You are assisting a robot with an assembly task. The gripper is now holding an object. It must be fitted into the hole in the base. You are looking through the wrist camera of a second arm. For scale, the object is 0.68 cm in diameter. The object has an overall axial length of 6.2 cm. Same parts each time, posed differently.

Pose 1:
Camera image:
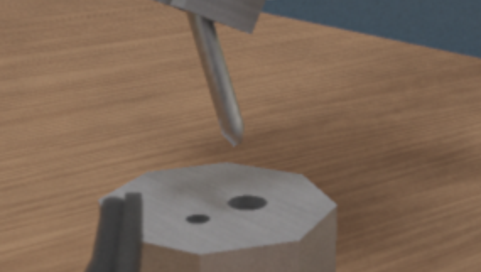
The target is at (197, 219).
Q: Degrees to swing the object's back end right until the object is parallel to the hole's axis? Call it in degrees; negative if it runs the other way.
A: 15
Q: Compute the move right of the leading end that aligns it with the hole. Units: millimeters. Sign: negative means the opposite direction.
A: -11.7
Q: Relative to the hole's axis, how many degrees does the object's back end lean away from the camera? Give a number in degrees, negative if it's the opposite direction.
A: 16
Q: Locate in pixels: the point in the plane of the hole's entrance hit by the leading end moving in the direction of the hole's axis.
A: (238, 217)
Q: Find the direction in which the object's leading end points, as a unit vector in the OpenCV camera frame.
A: [0.29, 0.96, 0.02]
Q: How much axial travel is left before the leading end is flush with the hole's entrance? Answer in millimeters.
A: 22.0 mm

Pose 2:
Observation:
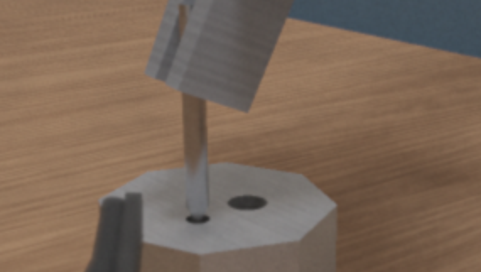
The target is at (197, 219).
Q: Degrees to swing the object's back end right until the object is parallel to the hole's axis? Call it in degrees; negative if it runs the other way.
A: 0
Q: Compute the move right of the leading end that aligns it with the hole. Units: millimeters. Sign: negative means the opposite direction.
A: 0.0
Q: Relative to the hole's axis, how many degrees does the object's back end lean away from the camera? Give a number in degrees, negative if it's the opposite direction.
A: 0
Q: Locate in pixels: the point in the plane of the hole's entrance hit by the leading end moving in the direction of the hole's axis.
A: (197, 219)
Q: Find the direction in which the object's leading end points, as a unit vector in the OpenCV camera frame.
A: [0.04, 0.95, 0.31]
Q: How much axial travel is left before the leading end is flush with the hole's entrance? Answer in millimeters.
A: 0.1 mm

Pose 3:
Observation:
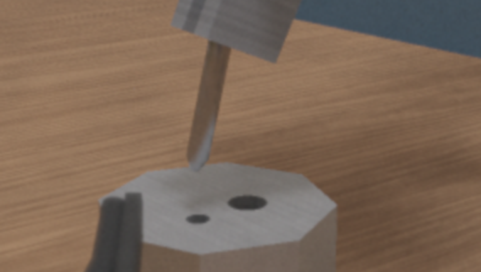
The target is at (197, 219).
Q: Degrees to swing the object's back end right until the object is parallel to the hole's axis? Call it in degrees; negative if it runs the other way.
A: -13
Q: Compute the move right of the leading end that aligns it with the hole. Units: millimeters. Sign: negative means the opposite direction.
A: 0.5
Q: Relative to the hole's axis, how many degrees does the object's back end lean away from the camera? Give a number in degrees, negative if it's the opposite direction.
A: 3
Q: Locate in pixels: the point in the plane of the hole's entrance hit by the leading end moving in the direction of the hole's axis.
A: (196, 212)
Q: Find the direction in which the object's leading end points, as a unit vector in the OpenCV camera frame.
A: [-0.18, 0.95, 0.26]
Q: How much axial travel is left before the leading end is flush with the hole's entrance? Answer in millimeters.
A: 13.1 mm

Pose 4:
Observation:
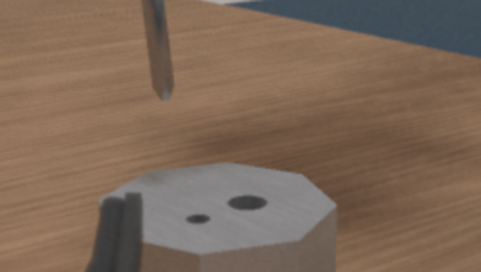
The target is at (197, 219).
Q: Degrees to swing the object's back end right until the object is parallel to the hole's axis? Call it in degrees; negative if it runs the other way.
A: 5
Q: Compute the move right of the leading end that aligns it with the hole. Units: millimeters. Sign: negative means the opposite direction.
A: 8.3
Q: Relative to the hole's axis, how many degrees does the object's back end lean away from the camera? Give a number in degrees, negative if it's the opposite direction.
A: 5
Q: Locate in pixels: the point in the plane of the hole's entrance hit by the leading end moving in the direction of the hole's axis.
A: (169, 194)
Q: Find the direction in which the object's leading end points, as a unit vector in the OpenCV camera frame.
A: [0.12, 0.97, 0.22]
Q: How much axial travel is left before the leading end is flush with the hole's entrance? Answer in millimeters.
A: 30.1 mm

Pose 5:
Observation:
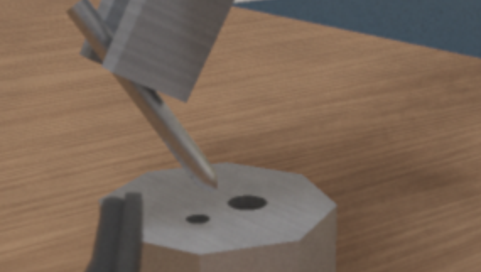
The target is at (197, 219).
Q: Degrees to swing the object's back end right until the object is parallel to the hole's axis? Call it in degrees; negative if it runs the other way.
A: 34
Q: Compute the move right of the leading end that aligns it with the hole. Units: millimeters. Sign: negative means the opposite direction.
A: -4.9
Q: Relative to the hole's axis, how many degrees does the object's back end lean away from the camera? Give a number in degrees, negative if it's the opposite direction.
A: 4
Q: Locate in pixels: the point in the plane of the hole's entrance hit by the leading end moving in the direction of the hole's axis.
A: (215, 231)
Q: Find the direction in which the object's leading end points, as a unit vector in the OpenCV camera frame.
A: [0.59, 0.79, 0.19]
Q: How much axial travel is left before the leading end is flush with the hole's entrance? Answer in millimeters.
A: 12.4 mm

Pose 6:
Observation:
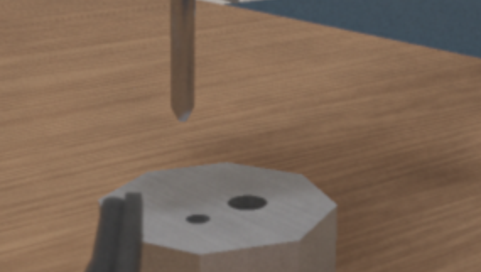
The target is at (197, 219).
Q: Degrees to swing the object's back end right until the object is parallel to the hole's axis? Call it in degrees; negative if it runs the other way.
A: -2
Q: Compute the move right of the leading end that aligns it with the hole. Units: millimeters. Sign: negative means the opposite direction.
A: 3.4
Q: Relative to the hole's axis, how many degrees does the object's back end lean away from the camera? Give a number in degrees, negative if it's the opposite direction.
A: 1
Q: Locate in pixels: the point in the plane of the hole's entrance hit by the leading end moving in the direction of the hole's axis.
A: (186, 219)
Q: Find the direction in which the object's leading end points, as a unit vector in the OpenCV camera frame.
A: [0.00, 0.95, 0.30]
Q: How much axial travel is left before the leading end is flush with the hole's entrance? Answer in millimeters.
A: 29.6 mm

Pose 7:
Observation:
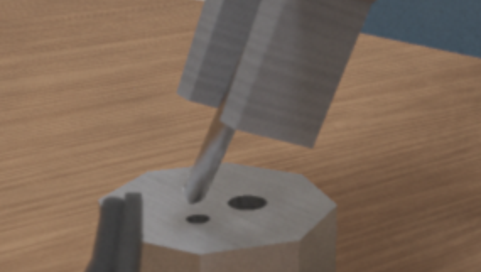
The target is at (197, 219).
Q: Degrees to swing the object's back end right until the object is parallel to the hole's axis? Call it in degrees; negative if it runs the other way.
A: -17
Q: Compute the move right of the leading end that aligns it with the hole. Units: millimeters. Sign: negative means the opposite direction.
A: 1.8
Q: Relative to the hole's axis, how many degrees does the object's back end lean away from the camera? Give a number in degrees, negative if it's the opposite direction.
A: -30
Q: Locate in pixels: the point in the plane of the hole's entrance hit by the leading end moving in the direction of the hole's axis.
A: (191, 218)
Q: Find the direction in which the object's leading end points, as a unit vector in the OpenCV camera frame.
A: [-0.26, 0.65, 0.72]
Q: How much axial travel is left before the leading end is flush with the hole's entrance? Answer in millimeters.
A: 5.5 mm

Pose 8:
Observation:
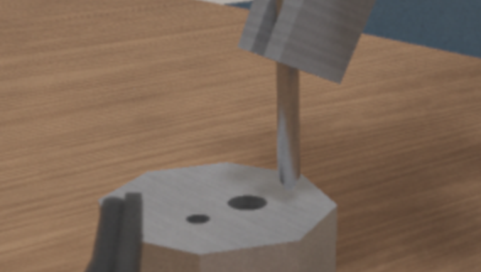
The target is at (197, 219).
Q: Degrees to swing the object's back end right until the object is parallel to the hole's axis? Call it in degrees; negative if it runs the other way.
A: 0
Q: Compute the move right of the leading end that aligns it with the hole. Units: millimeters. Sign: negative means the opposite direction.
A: -26.7
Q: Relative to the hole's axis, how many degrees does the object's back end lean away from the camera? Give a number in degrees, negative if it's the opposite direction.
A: 3
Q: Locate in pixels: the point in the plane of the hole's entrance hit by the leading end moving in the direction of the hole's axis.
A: (288, 200)
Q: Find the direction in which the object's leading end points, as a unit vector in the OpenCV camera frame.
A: [0.04, 0.97, 0.26]
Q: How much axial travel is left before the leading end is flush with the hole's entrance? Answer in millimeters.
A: 3.7 mm
